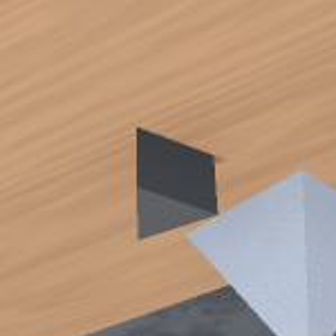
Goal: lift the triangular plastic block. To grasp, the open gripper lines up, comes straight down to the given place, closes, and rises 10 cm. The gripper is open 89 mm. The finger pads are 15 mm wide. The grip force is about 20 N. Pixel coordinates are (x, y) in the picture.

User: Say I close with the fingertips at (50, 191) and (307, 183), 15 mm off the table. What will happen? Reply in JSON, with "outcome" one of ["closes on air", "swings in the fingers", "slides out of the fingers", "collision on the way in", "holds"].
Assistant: {"outcome": "holds"}
